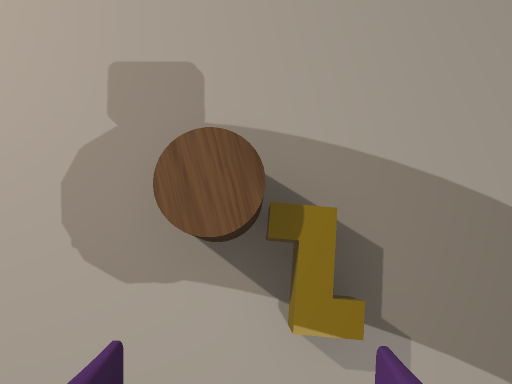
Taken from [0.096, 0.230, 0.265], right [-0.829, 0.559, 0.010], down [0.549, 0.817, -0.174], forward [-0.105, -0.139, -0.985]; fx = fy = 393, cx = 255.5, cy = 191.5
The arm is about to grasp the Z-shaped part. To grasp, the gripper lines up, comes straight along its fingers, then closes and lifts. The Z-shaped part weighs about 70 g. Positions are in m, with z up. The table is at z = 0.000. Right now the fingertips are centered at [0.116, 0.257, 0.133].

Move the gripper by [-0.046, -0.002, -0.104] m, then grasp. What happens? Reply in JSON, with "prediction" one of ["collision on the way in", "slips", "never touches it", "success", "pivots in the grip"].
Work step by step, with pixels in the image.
Open fingertips: [246, 269] and [381, 272]
Their height above the table: 0.028 m
Way in: clear.
The fingers overlap it by 0.007 m from their tips.
Width at the pads: 0.021 m
Once gripped, the pads press on it head-on.
Weight: about 70 g
Center of mass: [311, 268]
The pads can hold that.
Answer: {"prediction": "success"}
